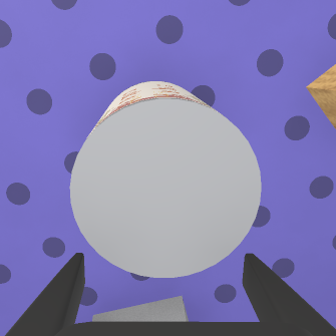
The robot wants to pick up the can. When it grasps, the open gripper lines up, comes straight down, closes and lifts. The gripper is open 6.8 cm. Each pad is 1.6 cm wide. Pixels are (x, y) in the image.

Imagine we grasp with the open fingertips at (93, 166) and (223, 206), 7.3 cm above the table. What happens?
A finger hits the can on the way in.
